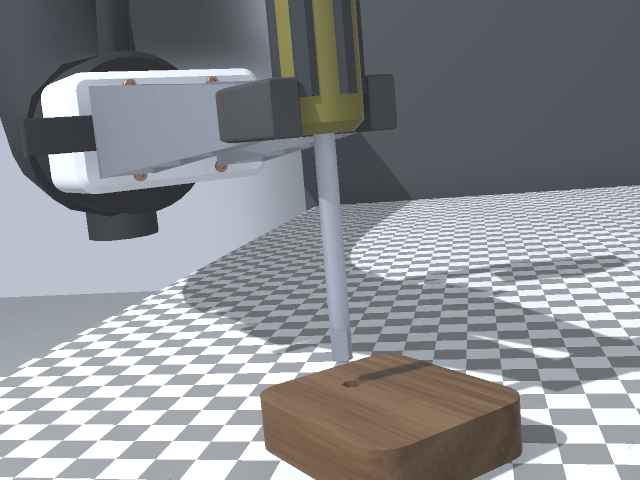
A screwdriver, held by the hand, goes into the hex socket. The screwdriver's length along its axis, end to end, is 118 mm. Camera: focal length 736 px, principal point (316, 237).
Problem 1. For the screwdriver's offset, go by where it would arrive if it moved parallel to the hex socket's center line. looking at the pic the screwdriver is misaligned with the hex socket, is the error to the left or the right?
to the left
